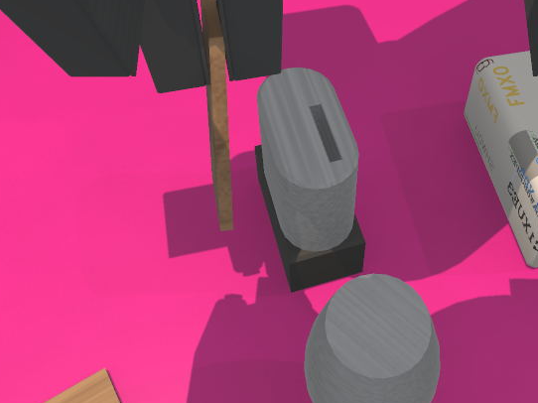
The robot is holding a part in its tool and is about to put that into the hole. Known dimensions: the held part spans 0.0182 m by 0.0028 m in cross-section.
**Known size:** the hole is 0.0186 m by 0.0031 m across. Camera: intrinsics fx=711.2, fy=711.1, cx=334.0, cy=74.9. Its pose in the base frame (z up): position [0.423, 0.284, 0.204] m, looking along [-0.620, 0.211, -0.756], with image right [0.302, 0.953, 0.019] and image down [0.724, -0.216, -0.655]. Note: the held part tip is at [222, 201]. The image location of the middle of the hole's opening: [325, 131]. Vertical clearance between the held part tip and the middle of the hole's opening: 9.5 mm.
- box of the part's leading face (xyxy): [211, 174, 233, 232]
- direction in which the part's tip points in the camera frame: [-0.05, 0.83, 0.55]
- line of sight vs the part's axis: 46°
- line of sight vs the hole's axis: 36°
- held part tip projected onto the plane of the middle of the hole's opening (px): [226, 222]
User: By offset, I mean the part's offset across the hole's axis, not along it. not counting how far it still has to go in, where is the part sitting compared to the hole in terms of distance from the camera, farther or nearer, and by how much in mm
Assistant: nearer, 24.0 mm
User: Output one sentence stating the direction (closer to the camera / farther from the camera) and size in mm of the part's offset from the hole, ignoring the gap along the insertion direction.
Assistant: The part is 24.0 mm closer to the camera.
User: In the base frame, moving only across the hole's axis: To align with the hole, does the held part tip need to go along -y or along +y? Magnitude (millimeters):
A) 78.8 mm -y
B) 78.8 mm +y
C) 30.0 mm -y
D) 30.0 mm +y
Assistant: D
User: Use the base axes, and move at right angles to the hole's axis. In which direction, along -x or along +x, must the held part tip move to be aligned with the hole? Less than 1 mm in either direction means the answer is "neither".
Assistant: -x
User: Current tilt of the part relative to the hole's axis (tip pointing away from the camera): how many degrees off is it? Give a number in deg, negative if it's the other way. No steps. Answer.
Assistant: -15
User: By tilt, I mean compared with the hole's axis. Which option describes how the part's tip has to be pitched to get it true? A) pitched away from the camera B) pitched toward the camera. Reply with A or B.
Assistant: A
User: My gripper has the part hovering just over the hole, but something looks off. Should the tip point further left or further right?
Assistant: Further right.
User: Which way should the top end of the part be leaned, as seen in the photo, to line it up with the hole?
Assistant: Left
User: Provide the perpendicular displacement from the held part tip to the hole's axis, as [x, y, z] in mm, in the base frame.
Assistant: [-18.6, 30.0, 0.0]
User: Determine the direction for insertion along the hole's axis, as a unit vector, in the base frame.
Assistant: [0.00, 0.00, -1.00]
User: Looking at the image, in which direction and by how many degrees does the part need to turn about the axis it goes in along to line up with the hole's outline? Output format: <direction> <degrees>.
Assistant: counterclockwise 4
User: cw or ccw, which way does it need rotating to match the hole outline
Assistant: ccw
